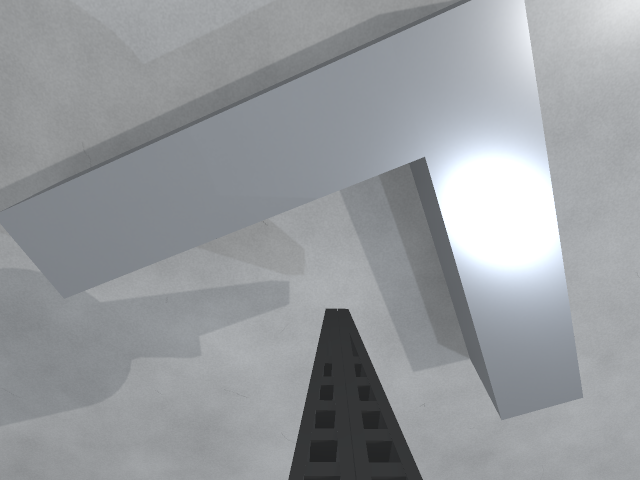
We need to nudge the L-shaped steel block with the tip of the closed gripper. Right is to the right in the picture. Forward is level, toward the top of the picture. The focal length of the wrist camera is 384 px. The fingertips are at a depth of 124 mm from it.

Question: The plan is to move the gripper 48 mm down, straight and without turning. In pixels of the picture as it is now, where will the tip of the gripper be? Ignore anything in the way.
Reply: [330, 253]

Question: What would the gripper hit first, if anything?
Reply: The table

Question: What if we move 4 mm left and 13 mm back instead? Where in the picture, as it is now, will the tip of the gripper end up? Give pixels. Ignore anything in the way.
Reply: [323, 353]

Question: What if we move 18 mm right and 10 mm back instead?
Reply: [387, 346]
